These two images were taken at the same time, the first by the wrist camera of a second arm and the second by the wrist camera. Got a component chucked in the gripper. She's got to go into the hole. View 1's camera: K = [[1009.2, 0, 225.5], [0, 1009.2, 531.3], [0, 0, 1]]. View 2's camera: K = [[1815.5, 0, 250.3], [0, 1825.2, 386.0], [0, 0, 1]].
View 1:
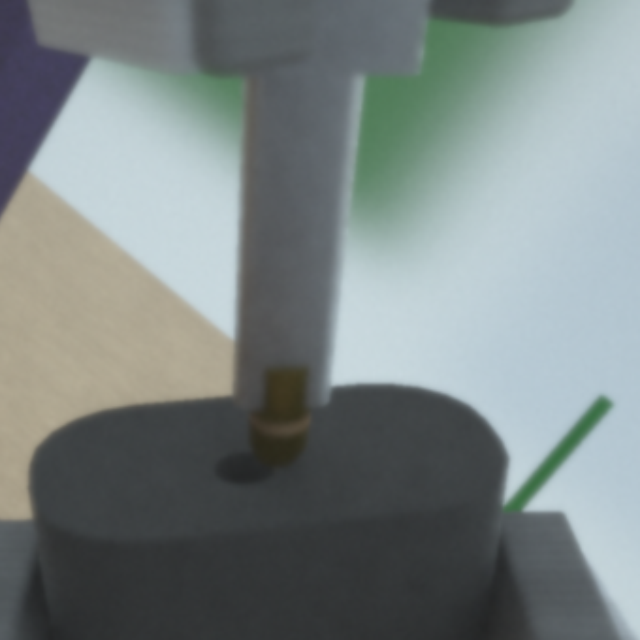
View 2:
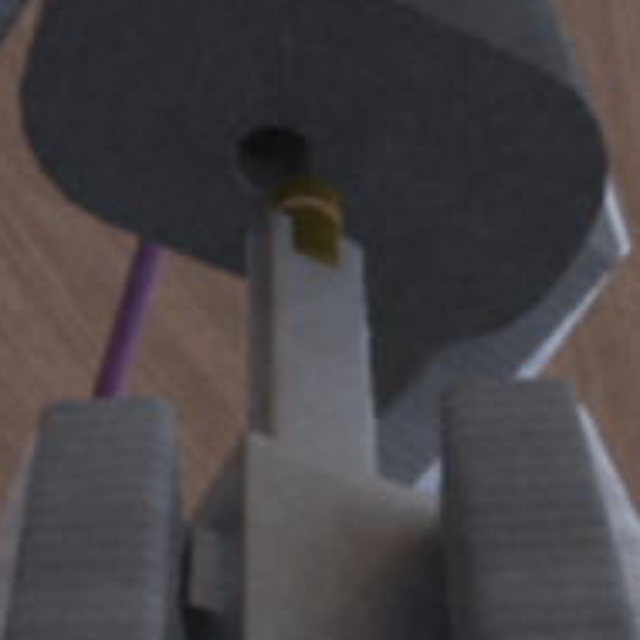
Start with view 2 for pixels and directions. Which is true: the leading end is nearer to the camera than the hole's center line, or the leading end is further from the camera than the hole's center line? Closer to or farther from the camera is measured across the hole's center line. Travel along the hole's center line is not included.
Further
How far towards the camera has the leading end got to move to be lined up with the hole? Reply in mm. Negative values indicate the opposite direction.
2
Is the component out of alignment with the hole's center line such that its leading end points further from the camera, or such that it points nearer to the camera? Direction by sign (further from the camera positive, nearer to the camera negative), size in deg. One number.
-7
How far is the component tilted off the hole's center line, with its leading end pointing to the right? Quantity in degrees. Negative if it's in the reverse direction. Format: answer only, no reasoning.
1
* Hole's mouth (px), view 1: (244, 467)
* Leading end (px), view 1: (276, 455)
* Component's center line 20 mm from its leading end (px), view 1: (297, 154)
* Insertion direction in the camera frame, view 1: [0.04, 0.83, 0.56]
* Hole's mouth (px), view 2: (273, 161)
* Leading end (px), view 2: (302, 195)
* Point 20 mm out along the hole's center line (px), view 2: (279, 360)
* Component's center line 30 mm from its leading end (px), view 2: (317, 602)
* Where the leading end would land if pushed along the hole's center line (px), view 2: (302, 186)
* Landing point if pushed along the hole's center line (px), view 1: (276, 469)
